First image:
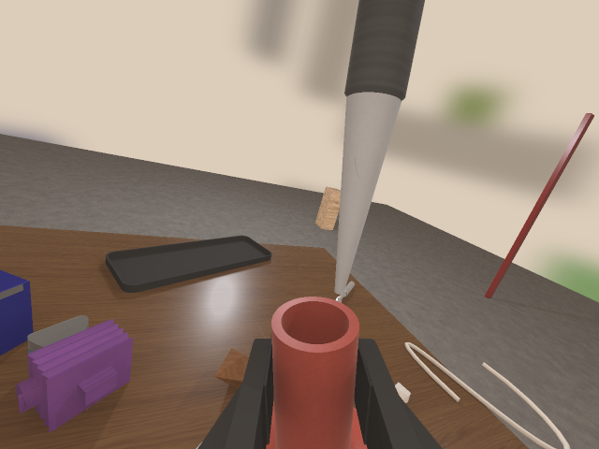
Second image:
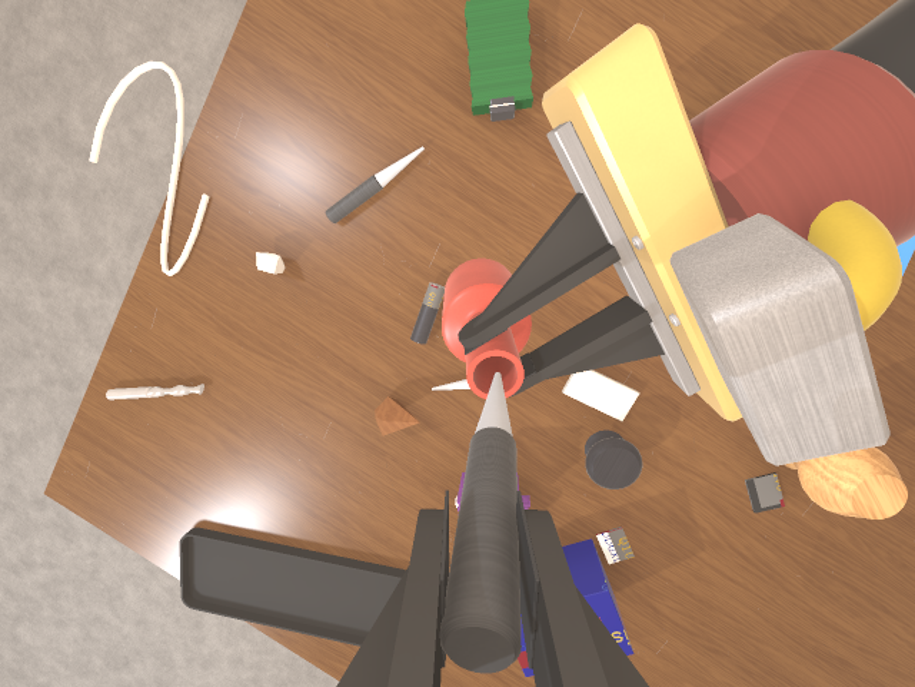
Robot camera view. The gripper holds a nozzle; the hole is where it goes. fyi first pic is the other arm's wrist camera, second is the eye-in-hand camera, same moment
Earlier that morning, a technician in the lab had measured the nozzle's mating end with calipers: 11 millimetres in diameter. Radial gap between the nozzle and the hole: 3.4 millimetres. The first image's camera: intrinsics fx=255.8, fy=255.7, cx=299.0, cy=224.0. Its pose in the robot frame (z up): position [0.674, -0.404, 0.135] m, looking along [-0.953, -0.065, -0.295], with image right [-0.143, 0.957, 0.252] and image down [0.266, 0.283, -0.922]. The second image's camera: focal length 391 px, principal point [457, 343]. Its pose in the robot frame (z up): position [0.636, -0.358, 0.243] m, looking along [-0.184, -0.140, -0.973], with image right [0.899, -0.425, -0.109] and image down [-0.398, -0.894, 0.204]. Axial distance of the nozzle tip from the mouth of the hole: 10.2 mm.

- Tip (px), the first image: [339, 292]
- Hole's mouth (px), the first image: [315, 320]
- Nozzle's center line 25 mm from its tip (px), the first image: [357, 188]
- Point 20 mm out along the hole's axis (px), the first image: [316, 248]
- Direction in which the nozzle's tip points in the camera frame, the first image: [-0.13, 0.97, 0.20]
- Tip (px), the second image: [497, 374]
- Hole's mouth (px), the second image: [495, 376]
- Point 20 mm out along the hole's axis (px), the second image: [500, 404]
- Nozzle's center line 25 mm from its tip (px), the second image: [495, 409]
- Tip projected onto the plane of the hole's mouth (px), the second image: [495, 361]
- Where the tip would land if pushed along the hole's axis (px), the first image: [337, 328]
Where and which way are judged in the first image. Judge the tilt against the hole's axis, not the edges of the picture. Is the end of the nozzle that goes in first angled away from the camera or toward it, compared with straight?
toward
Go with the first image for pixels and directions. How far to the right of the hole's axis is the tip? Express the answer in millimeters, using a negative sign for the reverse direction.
5.8
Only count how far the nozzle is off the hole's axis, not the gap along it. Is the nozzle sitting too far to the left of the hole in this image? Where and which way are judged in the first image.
No
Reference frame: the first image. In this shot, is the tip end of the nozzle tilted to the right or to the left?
It's tilted to the left.
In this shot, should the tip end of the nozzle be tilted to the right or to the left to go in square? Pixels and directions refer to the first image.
It should be tilted to the right.
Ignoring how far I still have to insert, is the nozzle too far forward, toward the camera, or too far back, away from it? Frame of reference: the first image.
It's too far forward.
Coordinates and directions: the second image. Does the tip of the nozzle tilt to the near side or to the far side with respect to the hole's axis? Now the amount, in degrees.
5.6 degrees to the far side
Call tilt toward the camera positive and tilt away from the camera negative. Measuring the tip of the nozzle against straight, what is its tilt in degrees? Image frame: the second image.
-5.6°
